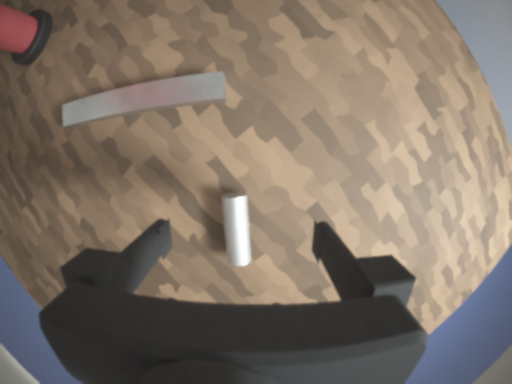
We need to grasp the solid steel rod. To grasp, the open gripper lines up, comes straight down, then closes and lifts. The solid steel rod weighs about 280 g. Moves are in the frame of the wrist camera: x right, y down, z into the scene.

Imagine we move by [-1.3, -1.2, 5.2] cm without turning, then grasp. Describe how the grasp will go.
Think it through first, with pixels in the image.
Open fingertips: [176, 211] and [286, 212]
Their height above the table: 3.3 cm
Way in: clear.
Between the pads: nothing. They close 0.8 cm short of it.
Answer: The fingers miss it, and close on air.

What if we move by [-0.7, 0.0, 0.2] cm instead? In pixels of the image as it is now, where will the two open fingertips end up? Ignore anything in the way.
[162, 232] and [302, 235]

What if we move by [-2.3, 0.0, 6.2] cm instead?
[170, 222] and [274, 224]

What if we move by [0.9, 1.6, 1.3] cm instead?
[188, 250] and [320, 251]

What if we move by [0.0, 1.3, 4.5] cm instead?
[188, 238] and [300, 240]
